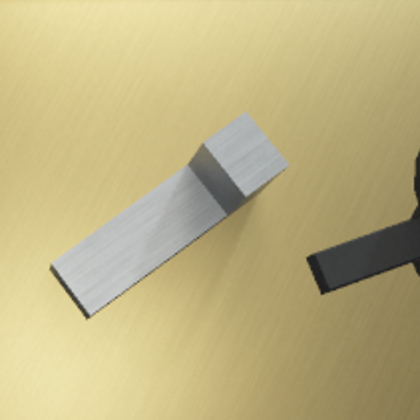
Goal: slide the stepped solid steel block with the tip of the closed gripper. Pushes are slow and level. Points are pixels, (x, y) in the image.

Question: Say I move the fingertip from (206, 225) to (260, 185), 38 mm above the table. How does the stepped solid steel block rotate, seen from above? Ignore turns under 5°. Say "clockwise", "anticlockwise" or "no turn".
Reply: anticlockwise
